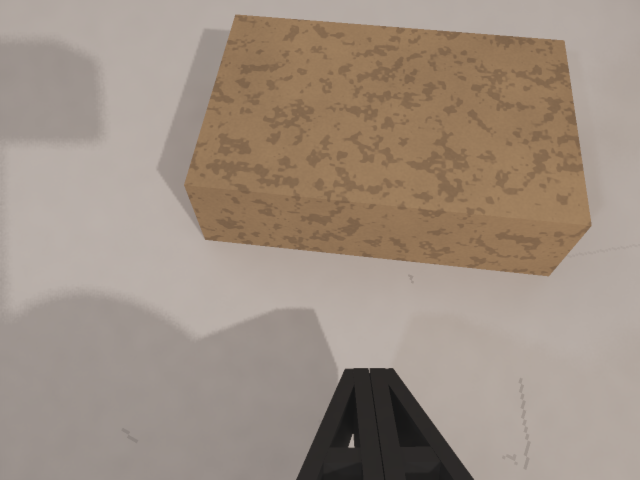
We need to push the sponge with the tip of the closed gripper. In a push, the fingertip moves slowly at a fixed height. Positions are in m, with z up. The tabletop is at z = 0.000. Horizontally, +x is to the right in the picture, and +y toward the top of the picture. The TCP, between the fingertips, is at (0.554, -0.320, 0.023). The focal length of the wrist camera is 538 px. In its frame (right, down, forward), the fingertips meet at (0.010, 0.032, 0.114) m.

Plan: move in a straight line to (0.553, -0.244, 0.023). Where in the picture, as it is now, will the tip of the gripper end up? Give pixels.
(353, 122)

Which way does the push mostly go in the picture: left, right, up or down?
up

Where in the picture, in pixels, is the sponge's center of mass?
(385, 139)

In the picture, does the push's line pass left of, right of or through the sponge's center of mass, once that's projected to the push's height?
Left of it

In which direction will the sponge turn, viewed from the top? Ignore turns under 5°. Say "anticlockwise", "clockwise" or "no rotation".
clockwise

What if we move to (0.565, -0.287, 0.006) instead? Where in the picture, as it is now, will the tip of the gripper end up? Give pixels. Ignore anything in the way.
(397, 287)

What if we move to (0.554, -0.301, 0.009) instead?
(360, 331)
